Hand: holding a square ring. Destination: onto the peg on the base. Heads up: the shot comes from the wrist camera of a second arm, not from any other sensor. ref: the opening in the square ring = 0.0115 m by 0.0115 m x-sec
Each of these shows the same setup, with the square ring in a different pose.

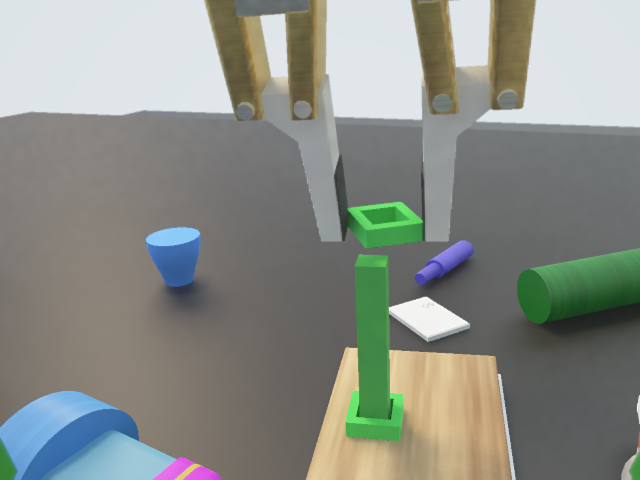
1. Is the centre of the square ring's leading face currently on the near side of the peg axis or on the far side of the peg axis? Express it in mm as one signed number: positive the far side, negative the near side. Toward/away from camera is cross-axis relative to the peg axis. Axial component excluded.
0.4
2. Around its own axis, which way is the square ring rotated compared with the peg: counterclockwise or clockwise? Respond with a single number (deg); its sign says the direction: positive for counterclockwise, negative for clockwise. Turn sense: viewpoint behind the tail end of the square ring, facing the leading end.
26
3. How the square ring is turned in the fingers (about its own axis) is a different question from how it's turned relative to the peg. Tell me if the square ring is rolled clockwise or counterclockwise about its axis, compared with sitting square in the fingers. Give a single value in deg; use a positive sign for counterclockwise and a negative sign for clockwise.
26
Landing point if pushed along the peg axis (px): [384, 260]

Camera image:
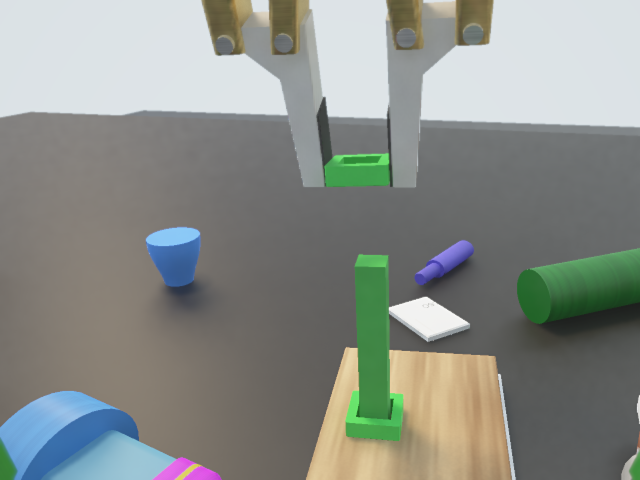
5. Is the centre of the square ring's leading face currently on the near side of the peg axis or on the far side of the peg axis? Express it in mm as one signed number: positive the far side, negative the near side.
2.1
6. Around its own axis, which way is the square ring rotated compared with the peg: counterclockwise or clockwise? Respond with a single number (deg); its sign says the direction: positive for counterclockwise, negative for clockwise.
0
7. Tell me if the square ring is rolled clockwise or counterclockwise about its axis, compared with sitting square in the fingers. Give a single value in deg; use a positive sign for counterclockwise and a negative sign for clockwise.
0
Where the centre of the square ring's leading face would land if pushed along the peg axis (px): [363, 258]
